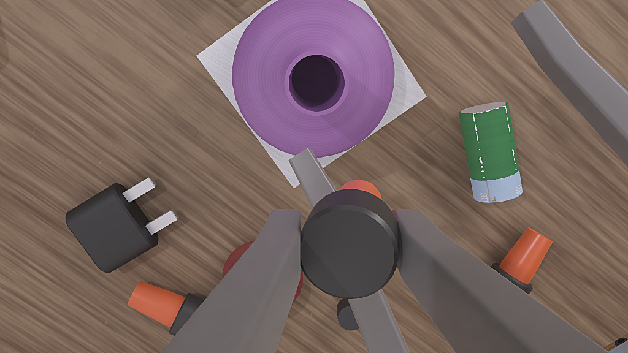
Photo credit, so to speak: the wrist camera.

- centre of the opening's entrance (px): (316, 83)
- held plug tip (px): (358, 201)
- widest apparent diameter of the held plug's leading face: 46 px
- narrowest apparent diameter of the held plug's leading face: 43 px
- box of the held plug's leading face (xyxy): [336, 179, 381, 223]
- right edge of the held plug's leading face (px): (381, 202)
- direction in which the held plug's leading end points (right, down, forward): [0.15, -0.25, 0.96]
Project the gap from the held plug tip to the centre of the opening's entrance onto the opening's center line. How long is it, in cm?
Can't tell exactly when looking along the axis: probably 0.00 to 1.40 cm. A look from the side would help.
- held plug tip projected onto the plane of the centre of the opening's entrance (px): (355, 193)
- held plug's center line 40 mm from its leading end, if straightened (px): (375, 243)
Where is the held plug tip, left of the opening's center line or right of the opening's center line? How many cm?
right, 1.36 cm
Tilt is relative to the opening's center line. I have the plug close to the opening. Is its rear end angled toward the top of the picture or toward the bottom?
Bottom
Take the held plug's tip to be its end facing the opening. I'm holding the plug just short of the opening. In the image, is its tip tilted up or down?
Up
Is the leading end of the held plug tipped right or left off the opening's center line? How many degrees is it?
right, 10°
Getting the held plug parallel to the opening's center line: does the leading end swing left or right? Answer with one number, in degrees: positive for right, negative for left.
-10
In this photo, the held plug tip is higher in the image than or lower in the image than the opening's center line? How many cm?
lower, 3.77 cm
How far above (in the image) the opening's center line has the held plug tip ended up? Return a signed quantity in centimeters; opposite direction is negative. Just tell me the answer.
-3.77
